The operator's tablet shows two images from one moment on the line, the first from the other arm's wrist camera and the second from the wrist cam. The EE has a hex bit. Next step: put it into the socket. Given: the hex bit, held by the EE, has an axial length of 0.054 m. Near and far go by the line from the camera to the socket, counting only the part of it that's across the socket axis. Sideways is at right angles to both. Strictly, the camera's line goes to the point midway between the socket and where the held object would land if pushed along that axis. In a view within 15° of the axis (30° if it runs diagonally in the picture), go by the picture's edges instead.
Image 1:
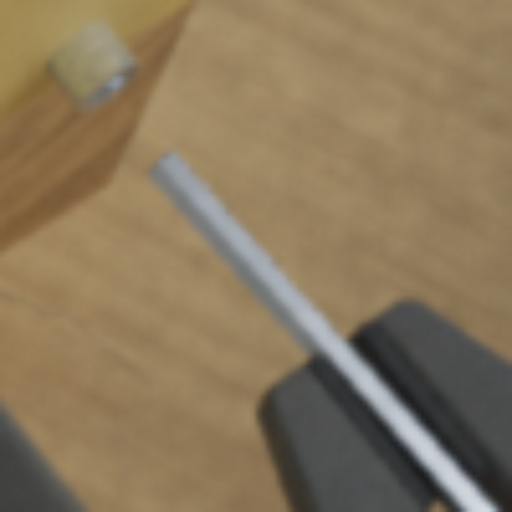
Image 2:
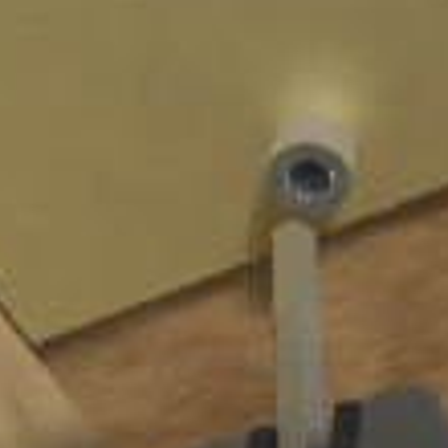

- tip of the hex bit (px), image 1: (159, 161)
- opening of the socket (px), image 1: (108, 88)
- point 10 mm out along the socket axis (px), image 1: (161, 155)
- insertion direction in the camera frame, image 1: [-0.56, -0.79, 0.24]
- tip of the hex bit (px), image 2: (293, 237)
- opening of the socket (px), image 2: (309, 180)
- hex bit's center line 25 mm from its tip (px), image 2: (299, 404)
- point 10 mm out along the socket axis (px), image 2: (299, 233)
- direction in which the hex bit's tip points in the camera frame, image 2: [-0.13, -0.63, 0.77]
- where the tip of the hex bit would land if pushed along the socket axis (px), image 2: (303, 182)
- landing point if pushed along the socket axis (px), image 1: (104, 91)
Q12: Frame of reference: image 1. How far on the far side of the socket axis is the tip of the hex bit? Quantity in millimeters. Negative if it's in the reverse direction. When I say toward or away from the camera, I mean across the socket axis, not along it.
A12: -0.3
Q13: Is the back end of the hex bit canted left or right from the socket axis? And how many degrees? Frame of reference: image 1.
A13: right, 4°
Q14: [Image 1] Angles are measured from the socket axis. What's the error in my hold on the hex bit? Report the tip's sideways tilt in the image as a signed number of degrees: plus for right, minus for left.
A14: -4°
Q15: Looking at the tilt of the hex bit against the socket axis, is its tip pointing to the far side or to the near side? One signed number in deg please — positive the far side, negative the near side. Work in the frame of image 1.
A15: -6
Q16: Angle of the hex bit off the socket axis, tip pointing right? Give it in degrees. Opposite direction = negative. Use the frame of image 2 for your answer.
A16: -7
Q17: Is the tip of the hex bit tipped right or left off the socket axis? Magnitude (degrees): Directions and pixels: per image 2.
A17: left, 7°
